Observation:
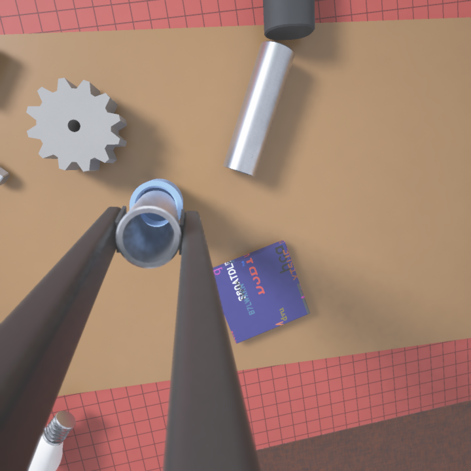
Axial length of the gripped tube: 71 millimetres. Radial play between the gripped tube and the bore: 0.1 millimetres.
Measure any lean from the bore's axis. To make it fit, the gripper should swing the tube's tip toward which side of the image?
Right
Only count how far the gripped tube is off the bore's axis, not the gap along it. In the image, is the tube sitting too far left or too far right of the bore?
Right
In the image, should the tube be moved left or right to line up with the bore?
Left
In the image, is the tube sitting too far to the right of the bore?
Yes
